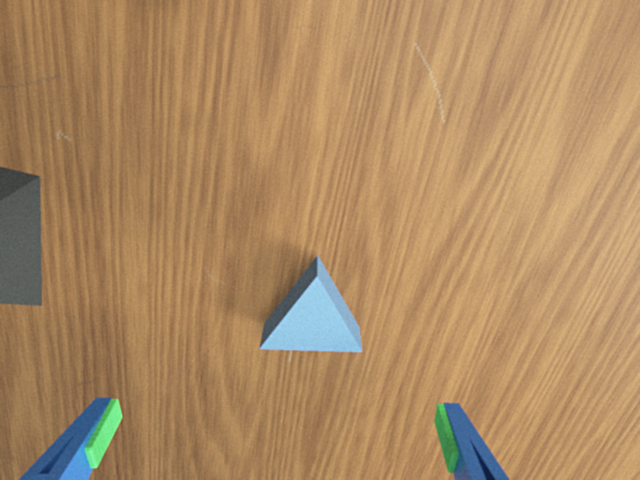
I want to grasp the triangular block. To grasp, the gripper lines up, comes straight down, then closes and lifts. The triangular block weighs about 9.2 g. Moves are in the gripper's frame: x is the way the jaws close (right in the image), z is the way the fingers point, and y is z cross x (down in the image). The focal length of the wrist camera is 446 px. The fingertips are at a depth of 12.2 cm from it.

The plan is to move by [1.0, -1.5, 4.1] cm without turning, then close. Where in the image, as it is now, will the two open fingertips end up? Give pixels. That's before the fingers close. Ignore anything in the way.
[190, 281] and [442, 285]

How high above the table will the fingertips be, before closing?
2.0 cm

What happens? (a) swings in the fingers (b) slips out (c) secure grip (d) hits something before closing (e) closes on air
e

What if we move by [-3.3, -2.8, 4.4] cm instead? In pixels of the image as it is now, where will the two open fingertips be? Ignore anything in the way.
[57, 241] and [316, 246]

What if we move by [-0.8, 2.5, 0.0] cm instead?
[109, 467] and [397, 471]

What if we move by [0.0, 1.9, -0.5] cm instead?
[125, 469] and [430, 473]

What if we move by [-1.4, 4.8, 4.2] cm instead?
[149, 410] and [361, 413]

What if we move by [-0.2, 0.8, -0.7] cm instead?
[107, 448] and [430, 453]

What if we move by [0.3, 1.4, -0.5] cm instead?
[134, 456] and [443, 460]

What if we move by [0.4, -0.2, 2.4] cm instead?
[161, 343] and [431, 348]

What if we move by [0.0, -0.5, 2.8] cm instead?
[152, 328] and [417, 332]
